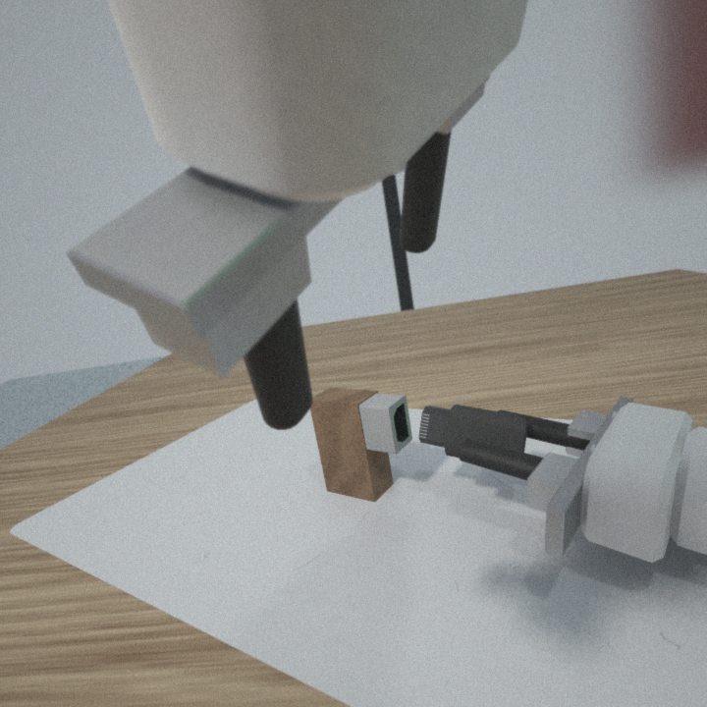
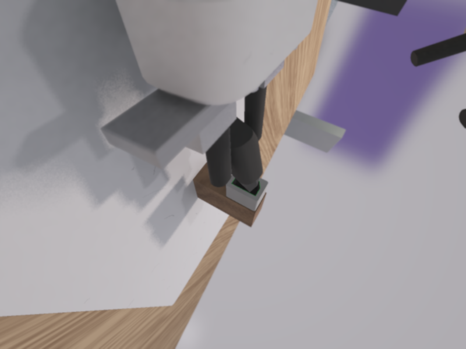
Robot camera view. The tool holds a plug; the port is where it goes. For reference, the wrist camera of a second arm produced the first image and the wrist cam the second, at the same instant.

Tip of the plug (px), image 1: (423, 424)
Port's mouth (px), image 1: (400, 424)
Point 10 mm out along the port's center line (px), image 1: (417, 426)
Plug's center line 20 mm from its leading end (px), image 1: (462, 431)
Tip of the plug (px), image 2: (246, 178)
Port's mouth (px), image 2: (247, 183)
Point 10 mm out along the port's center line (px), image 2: (248, 176)
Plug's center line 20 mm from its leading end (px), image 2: (241, 162)
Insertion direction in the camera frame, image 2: [-0.03, 0.52, 0.85]
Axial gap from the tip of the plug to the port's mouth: 11.7 mm
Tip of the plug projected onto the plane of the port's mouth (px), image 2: (245, 186)
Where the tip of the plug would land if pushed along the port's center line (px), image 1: (403, 422)
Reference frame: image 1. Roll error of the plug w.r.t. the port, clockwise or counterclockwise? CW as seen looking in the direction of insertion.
Clockwise
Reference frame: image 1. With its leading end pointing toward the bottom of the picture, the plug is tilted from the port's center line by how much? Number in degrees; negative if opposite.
-5
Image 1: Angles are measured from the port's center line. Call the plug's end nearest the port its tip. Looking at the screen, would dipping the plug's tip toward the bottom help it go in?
Yes
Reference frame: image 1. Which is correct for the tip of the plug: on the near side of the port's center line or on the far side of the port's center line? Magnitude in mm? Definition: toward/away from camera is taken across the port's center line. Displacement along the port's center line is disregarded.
2.5 mm to the far side
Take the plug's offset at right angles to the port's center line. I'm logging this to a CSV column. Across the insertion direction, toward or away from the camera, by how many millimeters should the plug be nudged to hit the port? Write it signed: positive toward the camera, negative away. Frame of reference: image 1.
2.5
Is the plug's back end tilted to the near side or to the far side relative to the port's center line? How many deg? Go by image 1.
12° to the far side
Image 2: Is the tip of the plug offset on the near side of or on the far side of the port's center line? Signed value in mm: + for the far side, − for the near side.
-2.7
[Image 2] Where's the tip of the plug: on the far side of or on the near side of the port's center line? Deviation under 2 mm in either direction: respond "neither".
Near side
